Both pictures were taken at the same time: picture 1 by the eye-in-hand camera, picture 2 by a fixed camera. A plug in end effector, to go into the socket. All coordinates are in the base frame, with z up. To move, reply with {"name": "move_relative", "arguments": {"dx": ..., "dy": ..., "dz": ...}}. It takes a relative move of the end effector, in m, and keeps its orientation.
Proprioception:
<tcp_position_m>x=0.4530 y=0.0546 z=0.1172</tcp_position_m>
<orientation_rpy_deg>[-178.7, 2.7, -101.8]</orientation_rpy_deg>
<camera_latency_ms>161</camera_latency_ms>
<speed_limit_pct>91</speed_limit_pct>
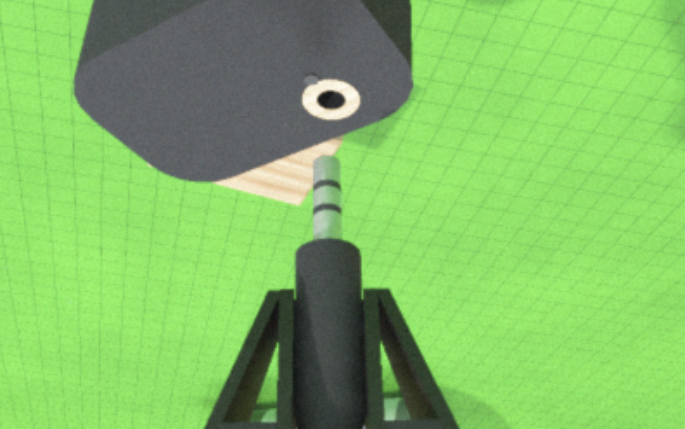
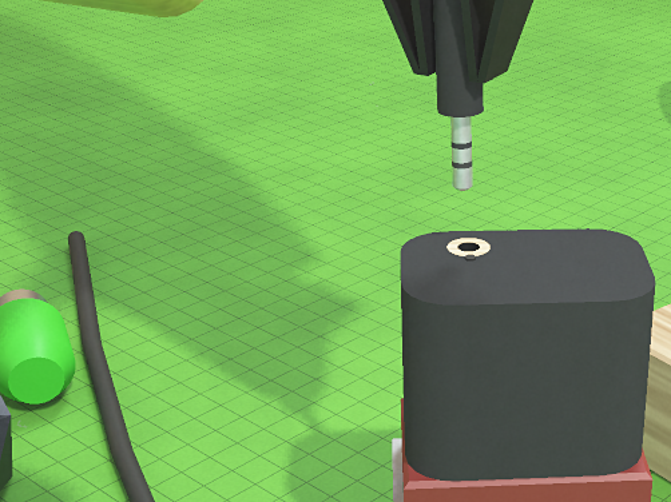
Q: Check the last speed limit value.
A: 91%
